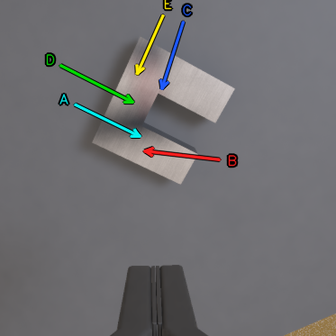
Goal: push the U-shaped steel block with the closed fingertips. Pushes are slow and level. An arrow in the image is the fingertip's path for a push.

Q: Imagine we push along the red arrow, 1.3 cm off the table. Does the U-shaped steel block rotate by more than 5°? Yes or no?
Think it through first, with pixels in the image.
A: The push goes from [219, 159] to [145, 151].
In the image, it goes mostly left.
The center of mass is at [157, 111].
The push's line passes below the center of mass.
Pushing left, below the center of mass, turns it clockwise.
Answer: Yes
